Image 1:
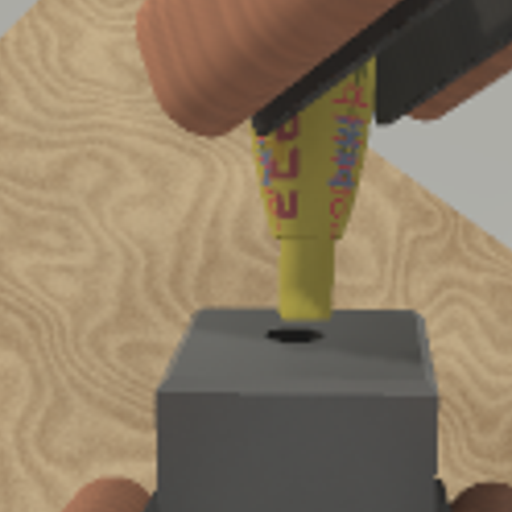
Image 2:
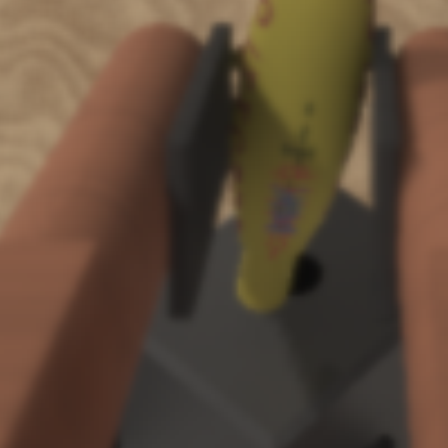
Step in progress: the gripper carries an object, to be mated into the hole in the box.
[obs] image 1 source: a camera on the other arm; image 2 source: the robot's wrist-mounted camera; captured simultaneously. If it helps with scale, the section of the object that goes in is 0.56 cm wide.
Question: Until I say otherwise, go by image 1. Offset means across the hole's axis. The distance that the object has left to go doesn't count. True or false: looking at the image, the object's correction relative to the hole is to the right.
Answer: False
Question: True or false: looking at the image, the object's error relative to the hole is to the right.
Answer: True
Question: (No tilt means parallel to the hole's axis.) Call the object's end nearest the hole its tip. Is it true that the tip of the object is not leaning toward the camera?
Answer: No
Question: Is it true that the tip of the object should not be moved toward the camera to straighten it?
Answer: Yes
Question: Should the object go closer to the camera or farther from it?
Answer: Farther
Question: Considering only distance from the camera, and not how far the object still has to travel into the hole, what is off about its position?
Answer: It is too close to the camera
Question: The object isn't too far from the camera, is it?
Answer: No, it isn't.
